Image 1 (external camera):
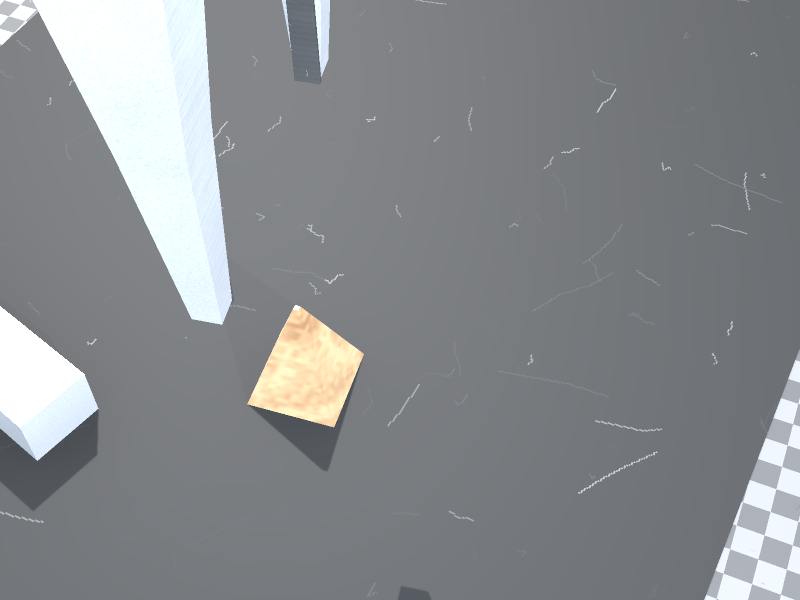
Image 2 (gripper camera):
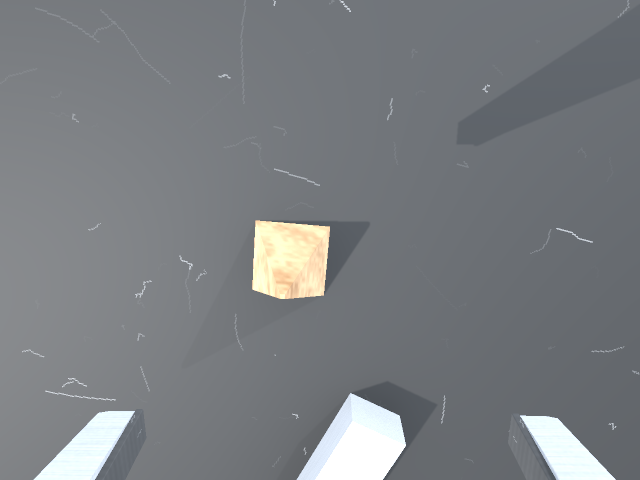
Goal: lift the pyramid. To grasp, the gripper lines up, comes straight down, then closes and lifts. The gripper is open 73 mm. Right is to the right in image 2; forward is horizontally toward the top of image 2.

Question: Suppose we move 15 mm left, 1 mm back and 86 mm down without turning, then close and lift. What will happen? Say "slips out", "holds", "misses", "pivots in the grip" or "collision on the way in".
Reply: holds

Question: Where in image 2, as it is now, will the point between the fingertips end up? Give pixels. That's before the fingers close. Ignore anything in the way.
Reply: (284, 274)

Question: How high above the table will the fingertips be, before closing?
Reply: 23 mm

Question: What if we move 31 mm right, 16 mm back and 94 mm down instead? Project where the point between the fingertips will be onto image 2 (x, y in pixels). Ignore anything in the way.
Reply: (408, 305)

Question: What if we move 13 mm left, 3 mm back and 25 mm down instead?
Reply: (275, 368)

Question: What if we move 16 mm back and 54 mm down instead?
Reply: (326, 357)

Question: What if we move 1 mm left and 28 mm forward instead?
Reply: (319, 293)

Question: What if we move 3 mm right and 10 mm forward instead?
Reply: (343, 380)

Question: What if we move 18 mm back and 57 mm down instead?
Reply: (326, 358)

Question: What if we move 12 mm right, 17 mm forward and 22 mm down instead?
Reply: (377, 304)
